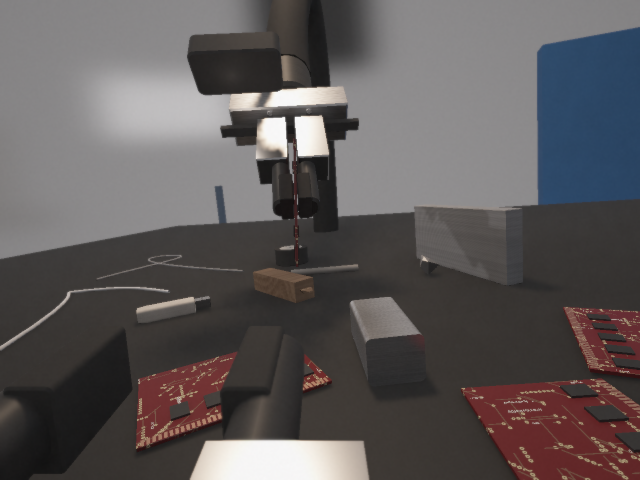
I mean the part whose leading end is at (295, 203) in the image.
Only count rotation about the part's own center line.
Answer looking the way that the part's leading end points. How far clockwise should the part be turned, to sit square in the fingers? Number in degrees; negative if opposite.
3
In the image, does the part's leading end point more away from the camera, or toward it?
Toward
